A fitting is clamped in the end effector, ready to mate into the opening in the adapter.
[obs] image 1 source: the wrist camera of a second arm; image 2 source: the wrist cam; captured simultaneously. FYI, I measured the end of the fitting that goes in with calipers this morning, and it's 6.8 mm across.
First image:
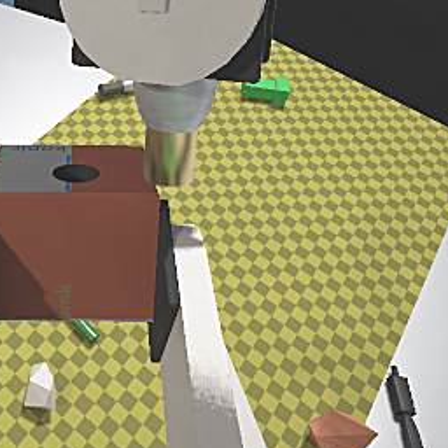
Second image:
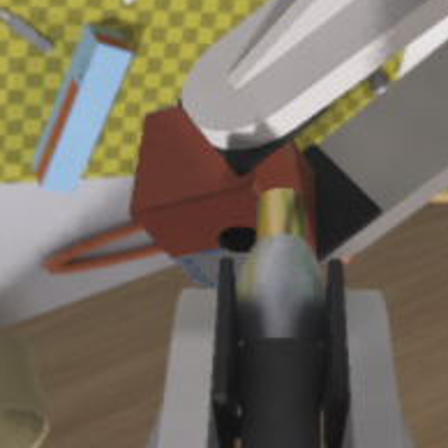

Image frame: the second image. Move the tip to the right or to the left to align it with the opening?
left
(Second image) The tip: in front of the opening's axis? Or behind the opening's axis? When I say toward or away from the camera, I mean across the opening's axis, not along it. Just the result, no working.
in front
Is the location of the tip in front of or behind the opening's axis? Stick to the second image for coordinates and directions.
in front
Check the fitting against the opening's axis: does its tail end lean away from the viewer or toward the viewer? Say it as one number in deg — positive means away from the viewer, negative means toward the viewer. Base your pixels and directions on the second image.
0
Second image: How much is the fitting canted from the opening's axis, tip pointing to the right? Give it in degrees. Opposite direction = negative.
0
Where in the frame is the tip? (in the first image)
(168, 177)
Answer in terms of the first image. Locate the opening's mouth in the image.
(75, 173)
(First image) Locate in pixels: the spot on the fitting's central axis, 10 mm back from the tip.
(172, 106)
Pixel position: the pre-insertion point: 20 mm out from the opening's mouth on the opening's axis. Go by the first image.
(77, 48)
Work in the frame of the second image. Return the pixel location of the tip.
(281, 202)
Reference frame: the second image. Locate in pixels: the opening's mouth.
(241, 240)
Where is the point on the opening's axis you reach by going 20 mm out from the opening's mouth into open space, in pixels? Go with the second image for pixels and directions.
(235, 358)
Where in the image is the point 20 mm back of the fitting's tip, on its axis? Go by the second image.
(280, 335)
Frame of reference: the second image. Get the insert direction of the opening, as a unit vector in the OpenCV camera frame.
[0.02, -0.75, 0.67]
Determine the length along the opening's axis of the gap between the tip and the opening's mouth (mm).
4.6
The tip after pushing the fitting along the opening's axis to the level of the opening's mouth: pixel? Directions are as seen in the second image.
(281, 176)
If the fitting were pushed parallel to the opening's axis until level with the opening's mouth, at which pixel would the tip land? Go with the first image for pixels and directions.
(166, 208)
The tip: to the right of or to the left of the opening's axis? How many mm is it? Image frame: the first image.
13.5 mm right
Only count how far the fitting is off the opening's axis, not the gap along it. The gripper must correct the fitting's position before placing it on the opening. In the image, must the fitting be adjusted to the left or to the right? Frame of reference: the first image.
To the left
